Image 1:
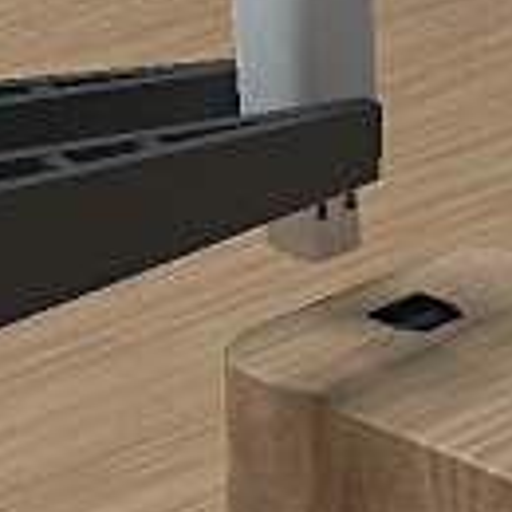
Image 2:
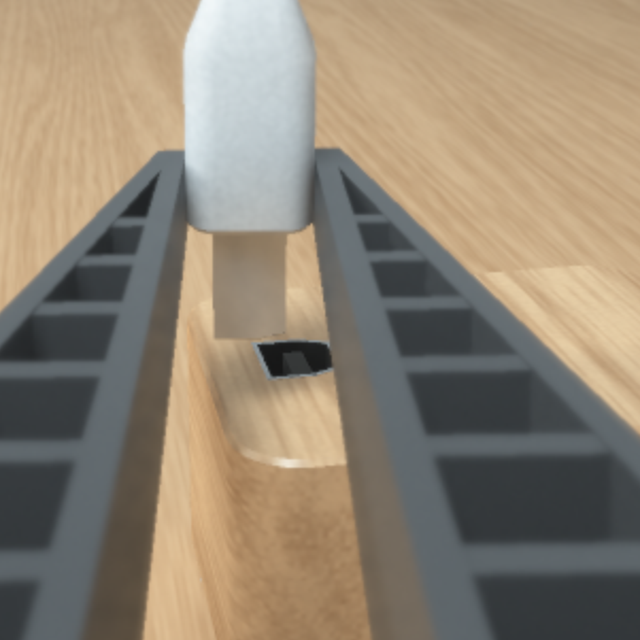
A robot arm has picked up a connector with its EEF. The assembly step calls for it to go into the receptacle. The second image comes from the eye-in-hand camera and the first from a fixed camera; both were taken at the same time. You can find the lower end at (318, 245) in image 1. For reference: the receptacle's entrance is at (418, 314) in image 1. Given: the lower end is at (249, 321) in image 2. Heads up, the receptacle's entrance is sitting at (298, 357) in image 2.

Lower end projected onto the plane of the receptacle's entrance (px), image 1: (319, 317)

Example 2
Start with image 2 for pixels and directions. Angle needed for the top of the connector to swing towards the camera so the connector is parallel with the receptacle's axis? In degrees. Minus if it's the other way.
-4.7

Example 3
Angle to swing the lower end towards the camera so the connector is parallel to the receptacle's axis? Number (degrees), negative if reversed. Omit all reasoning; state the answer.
4.7
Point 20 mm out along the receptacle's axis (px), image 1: (419, 134)

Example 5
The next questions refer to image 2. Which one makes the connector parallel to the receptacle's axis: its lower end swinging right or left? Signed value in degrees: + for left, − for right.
-0.8

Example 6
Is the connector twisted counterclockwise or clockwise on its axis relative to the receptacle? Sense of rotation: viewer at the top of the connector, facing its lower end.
Clockwise

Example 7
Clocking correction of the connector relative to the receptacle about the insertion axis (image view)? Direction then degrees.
CCW 10.1 deg
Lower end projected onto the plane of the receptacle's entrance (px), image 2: (250, 395)
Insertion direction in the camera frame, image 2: [0.01, 0.99, 0.16]
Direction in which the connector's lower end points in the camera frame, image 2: [0.00, 0.97, 0.24]
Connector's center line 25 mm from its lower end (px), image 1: (303, 20)
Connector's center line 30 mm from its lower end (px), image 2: (250, 42)

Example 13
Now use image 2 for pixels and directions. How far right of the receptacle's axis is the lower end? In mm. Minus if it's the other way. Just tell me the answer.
-5

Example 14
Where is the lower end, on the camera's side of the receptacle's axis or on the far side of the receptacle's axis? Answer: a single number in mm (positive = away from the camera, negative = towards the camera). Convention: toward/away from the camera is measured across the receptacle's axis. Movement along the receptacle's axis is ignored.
-9

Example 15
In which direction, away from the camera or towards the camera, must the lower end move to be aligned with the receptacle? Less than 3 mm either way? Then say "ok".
Away
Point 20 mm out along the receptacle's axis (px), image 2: (297, 183)
